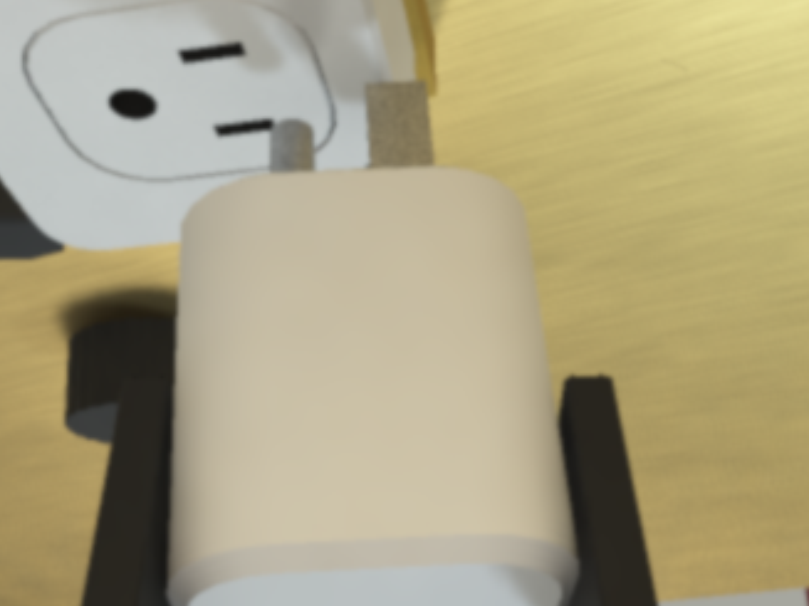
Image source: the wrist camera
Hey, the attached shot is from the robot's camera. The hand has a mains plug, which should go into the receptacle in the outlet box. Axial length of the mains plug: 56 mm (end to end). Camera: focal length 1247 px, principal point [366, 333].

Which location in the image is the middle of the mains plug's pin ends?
[346, 128]

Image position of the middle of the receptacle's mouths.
[184, 97]

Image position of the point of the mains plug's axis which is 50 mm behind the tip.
[371, 565]

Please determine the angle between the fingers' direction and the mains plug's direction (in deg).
13.2 degrees

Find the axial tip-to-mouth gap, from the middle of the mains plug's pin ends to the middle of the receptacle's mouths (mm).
4.6 mm

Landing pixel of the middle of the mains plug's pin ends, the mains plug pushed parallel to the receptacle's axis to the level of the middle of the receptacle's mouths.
[346, 94]

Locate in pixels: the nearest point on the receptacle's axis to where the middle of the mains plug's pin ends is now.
[181, 131]

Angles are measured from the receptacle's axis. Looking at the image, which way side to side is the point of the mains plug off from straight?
Left

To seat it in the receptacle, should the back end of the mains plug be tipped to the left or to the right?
left

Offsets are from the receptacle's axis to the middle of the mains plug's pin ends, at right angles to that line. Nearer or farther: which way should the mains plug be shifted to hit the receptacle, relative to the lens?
Farther

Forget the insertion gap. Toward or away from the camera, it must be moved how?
Away from the camera

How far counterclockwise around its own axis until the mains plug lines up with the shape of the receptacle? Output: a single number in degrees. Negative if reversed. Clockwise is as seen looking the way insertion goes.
+10.5

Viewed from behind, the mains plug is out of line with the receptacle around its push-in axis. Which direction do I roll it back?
Counterclockwise

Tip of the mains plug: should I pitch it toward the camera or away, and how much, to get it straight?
Toward, 4.4°

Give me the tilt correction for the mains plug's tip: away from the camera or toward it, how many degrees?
Toward the camera, 4.4°

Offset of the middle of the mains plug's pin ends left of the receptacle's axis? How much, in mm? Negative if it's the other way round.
-17.7

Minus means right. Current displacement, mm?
-17.7 mm

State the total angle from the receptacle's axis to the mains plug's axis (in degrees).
4.9 degrees
